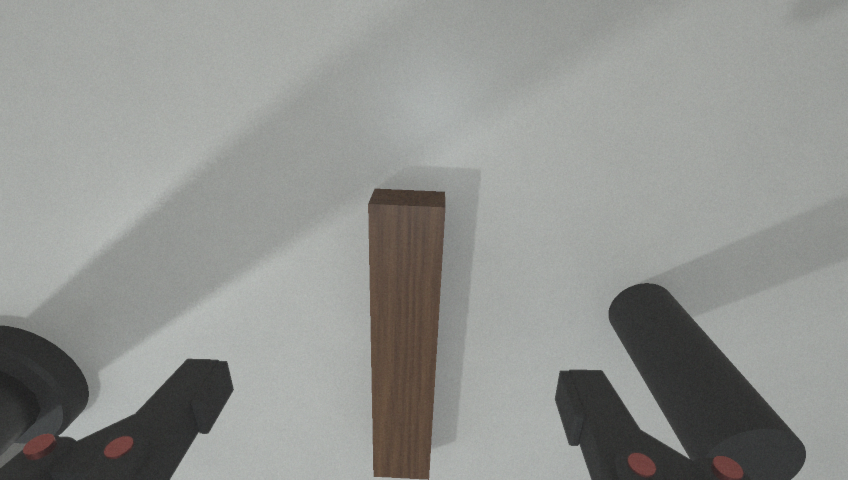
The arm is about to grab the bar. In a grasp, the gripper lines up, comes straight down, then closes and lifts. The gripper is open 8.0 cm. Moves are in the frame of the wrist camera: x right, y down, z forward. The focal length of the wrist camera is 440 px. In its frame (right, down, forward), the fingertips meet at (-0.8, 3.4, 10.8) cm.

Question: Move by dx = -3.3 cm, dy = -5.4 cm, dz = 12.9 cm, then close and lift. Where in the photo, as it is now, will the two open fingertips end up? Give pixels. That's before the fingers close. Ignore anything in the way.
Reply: (275, 202) and (422, 205)

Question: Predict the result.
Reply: A finger hits the bar on the way in.

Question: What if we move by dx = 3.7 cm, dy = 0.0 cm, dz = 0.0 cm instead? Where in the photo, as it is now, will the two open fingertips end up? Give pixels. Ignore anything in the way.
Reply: (381, 374) and (709, 384)

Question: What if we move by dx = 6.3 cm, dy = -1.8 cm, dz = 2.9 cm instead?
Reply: (473, 288) and (733, 294)

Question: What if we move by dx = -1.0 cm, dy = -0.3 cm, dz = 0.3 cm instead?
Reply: (198, 359) and (515, 368)

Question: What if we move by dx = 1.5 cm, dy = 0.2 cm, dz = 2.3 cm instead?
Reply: (316, 356) and (584, 363)

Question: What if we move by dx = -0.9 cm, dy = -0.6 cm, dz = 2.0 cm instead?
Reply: (231, 335) and (505, 342)

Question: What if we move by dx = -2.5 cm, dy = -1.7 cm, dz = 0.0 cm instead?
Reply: (129, 307) and (452, 315)

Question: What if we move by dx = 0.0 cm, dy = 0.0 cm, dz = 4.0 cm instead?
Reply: (283, 338) and (520, 344)
